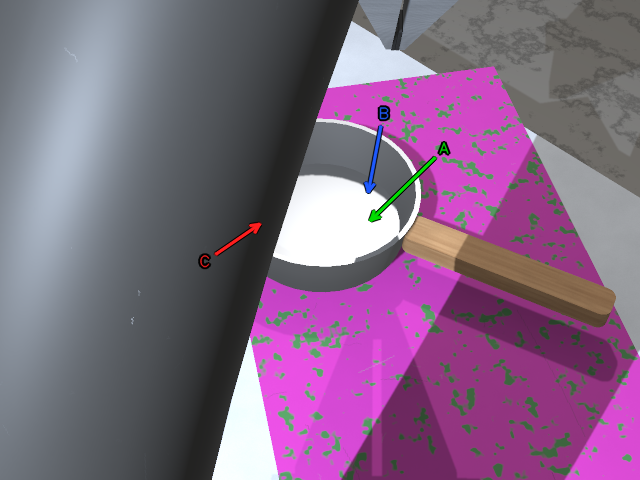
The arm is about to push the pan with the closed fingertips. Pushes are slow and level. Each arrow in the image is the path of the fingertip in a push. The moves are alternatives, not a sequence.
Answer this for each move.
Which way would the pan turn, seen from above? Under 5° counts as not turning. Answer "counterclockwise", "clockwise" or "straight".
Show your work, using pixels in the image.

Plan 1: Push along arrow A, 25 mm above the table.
Center of mass: (336, 217)
Path: (434, 158) to (371, 219)
Looking along the push, its line passes 25 mm left of the center of mass.
Pushing on the left turns it clockwise.
Answer: clockwise

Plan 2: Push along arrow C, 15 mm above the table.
Center of mass: (336, 217)
Path: (216, 253) to (259, 224)
Looking along the push, its line passes 31 mm left of the center of mass.
Pushing on the left turns it clockwise.
Answer: clockwise
